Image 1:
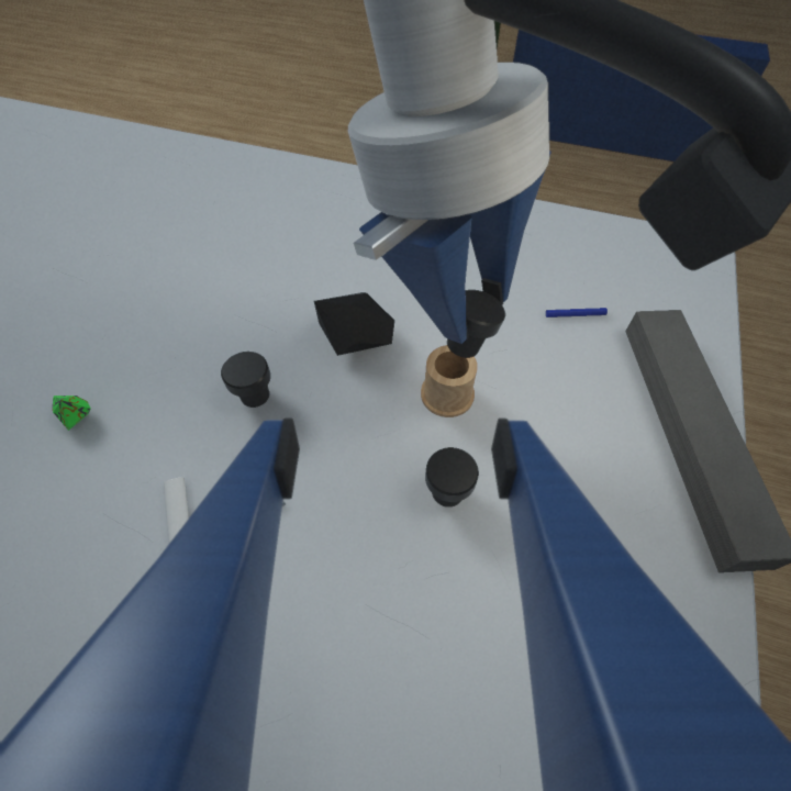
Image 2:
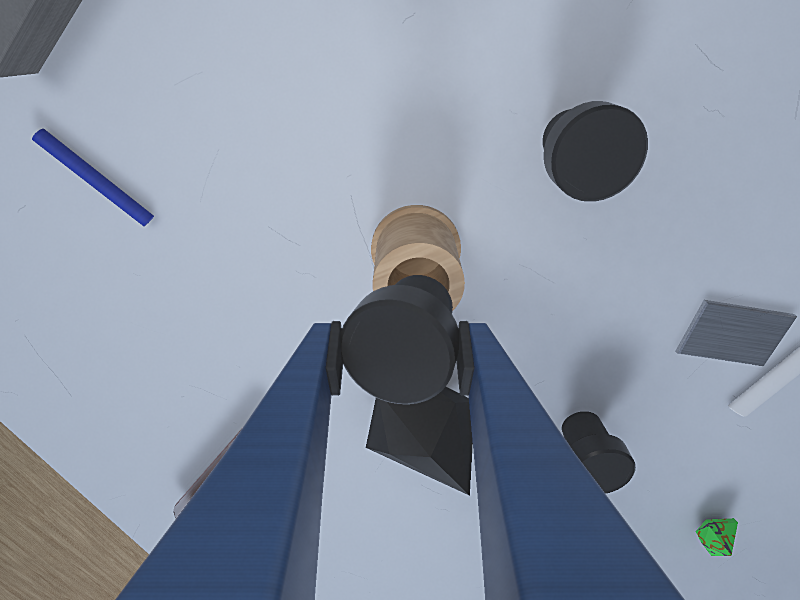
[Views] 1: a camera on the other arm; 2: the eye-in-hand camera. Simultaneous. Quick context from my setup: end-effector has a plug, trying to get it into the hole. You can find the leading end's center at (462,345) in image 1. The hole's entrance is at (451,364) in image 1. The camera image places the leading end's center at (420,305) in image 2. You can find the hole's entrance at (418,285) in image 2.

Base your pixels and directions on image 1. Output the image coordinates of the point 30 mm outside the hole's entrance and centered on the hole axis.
(456,331)
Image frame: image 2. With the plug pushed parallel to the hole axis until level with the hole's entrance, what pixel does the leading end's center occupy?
(417,272)
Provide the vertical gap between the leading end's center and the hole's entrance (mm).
21.1 mm
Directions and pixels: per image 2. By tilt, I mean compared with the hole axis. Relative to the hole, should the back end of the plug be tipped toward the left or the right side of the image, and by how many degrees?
Toward the right side, 14 degrees
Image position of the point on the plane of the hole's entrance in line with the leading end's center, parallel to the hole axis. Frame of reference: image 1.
(458,368)
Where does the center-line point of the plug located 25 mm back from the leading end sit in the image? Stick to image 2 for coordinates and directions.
(398,349)
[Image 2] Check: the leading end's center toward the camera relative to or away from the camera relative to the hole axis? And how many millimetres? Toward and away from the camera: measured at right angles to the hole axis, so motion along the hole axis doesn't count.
toward, 4.8 mm
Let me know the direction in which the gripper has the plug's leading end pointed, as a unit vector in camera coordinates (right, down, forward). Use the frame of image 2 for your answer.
[0.25, -0.40, 0.88]
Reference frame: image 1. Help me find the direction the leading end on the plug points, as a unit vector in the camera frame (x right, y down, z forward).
[-0.22, 0.64, 0.73]
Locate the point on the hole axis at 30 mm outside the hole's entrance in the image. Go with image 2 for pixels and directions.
(422,337)
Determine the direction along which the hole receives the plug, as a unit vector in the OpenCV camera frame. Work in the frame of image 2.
[0.00, -0.49, 0.87]
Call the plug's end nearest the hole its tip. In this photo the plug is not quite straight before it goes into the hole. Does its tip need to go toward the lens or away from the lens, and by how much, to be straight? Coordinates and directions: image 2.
Toward the lens, 6°
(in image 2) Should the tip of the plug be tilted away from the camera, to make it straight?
No
